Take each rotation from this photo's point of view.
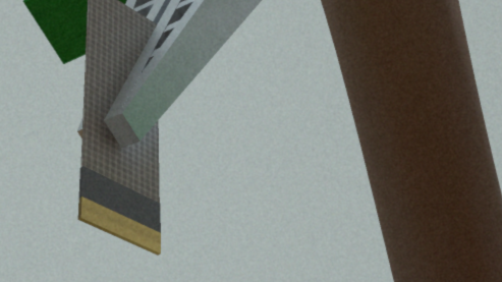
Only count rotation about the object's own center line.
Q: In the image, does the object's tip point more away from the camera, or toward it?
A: toward
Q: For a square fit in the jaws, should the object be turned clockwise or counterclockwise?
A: clockwise
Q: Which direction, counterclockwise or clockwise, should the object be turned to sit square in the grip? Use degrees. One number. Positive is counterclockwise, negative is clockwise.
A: -13
